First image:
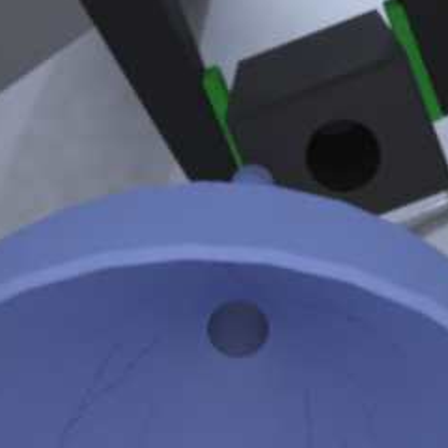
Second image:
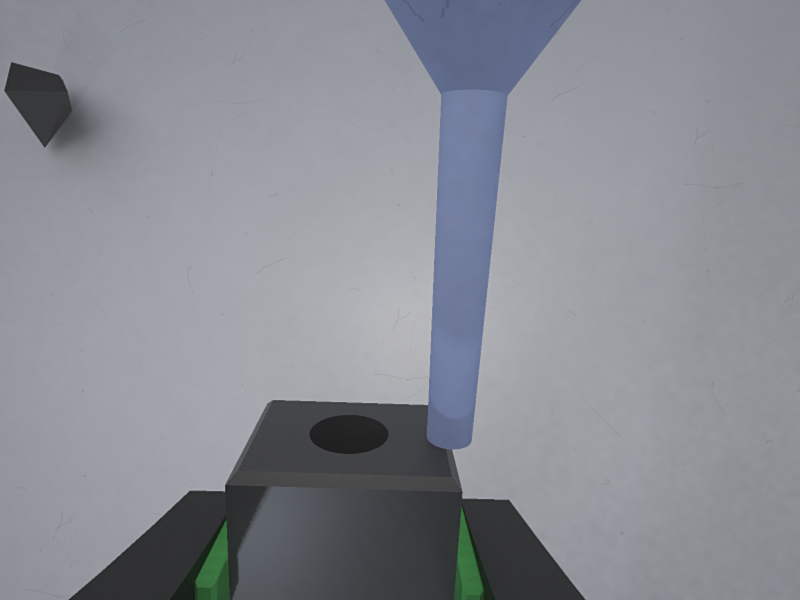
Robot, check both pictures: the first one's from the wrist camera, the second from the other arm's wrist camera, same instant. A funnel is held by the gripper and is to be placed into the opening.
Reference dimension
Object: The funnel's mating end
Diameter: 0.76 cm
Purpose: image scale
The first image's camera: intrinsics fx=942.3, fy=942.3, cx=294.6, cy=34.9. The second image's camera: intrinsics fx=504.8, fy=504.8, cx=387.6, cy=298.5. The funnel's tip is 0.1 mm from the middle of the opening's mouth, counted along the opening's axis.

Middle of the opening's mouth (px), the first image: [343, 155]
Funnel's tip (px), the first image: [252, 185]
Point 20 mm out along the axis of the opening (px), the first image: [353, 204]
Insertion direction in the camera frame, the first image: [-0.01, -0.17, 0.99]
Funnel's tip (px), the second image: [449, 437]
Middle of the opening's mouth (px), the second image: [349, 432]
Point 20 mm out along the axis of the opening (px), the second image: [352, 289]
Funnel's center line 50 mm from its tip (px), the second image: [478, 32]
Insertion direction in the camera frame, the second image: [-0.04, 0.97, 0.23]
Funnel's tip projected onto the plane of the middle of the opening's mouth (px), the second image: [449, 438]
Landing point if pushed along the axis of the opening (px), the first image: [252, 184]
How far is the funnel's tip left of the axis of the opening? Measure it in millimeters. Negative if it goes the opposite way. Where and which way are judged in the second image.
-13.6
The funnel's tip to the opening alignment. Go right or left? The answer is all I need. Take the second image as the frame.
Left
